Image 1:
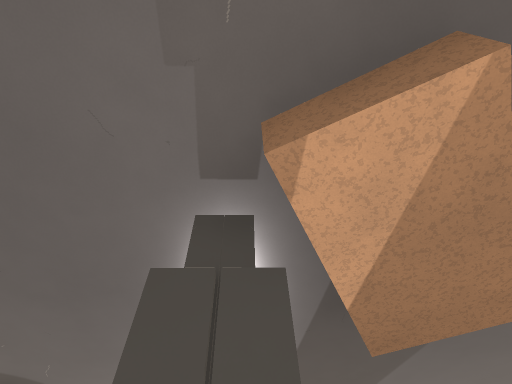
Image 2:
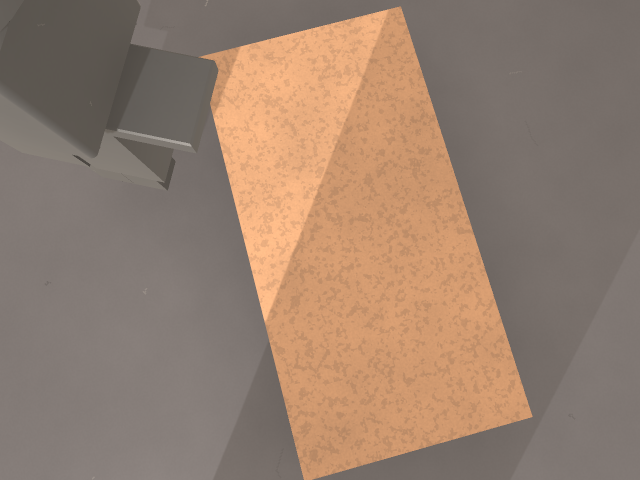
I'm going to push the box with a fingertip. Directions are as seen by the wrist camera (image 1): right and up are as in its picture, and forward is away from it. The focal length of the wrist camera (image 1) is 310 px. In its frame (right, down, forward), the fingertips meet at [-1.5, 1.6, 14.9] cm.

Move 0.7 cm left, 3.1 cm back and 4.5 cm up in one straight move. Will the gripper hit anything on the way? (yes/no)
no
